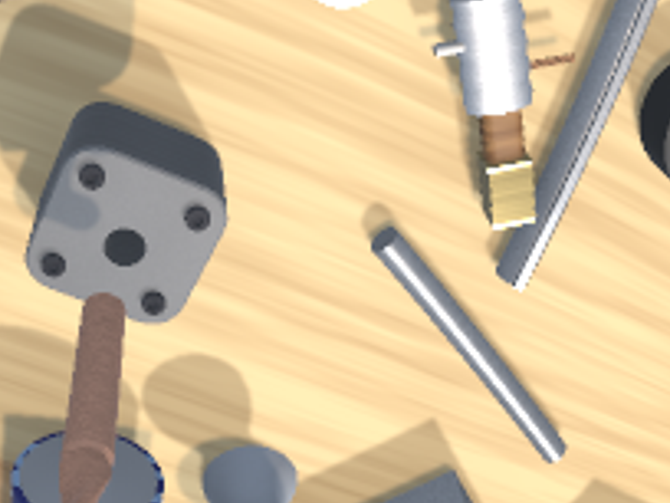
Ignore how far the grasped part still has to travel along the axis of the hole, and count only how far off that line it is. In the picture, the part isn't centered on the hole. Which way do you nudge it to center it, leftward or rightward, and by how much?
Rightward, 2.3 mm

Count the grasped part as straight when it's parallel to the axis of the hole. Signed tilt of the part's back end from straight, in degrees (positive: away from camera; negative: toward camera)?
+2°

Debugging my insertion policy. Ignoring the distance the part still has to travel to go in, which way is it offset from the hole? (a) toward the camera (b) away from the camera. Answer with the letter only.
a

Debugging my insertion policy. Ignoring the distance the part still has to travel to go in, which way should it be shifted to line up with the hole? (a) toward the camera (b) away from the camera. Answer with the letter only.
b
